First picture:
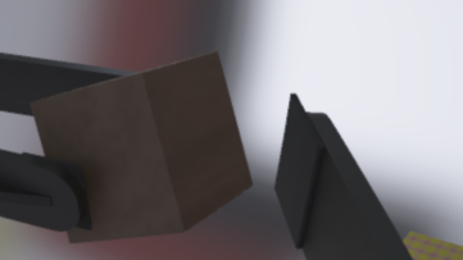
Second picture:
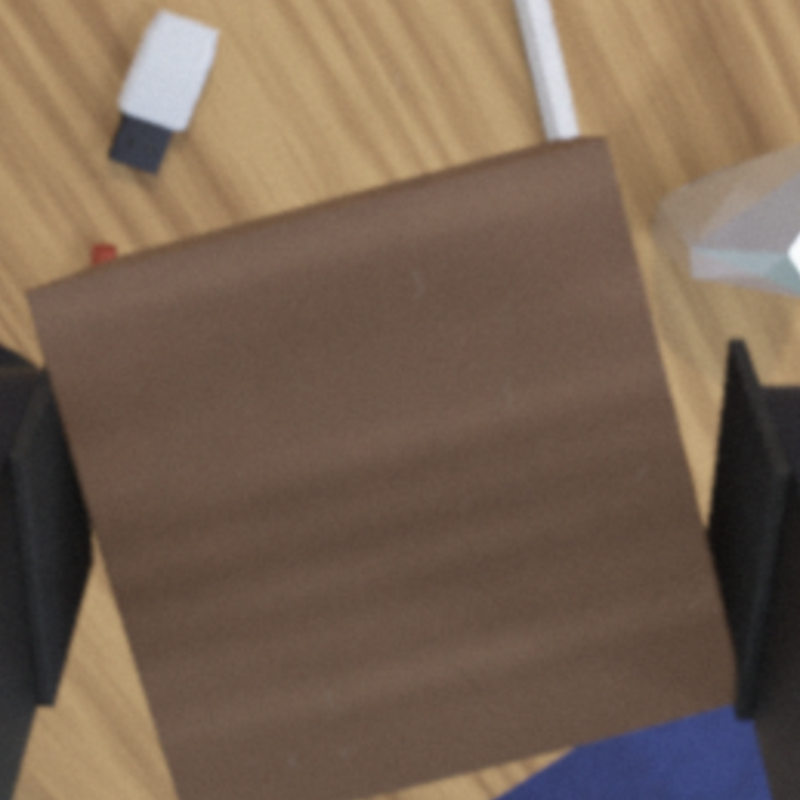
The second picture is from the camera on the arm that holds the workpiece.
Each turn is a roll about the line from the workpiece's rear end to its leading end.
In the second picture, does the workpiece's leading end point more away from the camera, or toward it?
Away
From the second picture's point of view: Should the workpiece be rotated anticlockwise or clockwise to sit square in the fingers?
Clockwise
